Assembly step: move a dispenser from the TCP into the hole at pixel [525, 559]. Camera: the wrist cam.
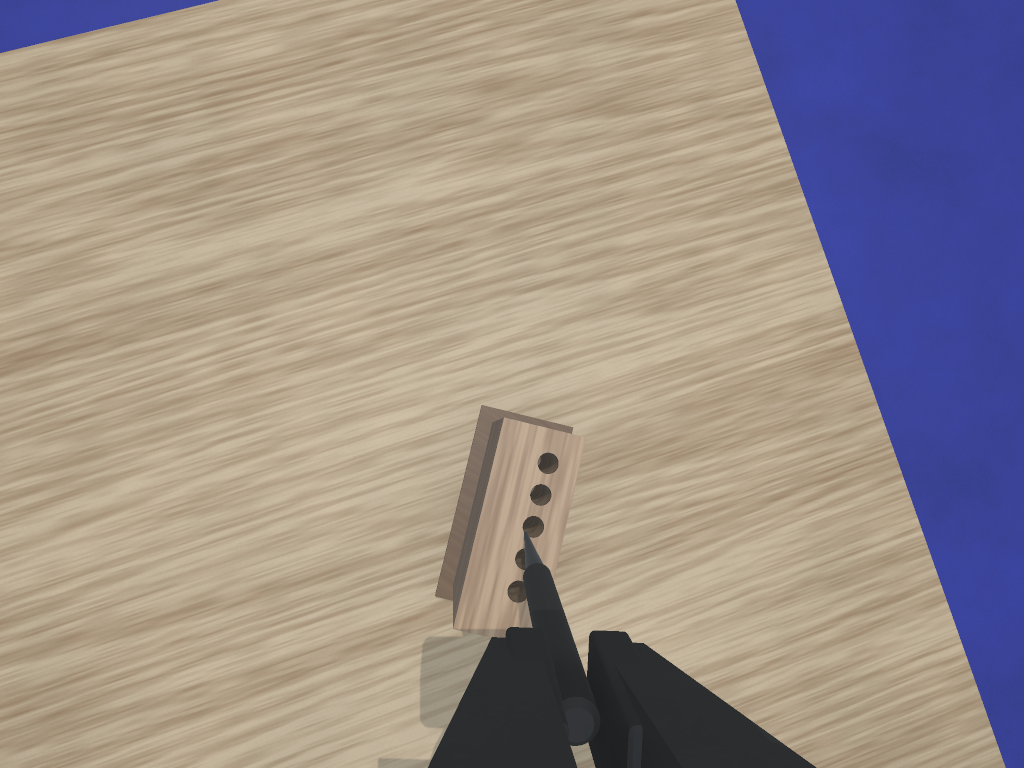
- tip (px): [525, 533]
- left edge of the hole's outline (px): [515, 559]
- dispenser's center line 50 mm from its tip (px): [538, 583]
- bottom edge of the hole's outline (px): [525, 570]
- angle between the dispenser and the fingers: 0.0°
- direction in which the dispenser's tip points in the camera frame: [-0.04, -0.01, 1.00]
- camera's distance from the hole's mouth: 21.9 cm
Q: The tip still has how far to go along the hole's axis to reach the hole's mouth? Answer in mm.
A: Unclear when looking along the axis: probably 0 to 20 mm. A side view would settle it.
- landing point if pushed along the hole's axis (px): [523, 530]
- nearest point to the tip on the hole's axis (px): [528, 562]
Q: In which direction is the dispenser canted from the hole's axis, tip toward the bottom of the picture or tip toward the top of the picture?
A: up
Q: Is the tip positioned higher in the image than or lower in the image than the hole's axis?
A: higher
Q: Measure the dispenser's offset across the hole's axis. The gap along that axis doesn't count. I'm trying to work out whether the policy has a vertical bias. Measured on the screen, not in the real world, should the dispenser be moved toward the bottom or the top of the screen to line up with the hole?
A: Bottom
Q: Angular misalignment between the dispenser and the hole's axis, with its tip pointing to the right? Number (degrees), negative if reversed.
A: +2.6
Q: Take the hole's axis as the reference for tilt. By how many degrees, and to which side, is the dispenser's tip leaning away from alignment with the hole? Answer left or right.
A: 2.6 degrees, right
